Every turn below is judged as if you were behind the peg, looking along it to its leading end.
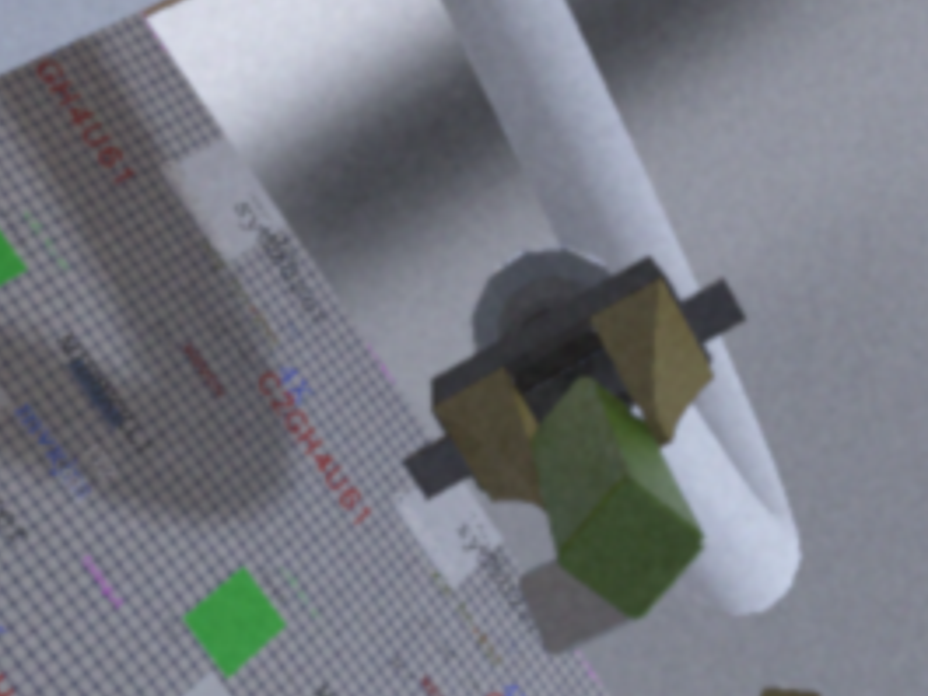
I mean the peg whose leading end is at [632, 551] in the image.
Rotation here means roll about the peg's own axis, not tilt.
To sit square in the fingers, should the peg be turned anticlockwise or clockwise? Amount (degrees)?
21 degrees anticlockwise

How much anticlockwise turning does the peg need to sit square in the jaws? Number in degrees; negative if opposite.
21
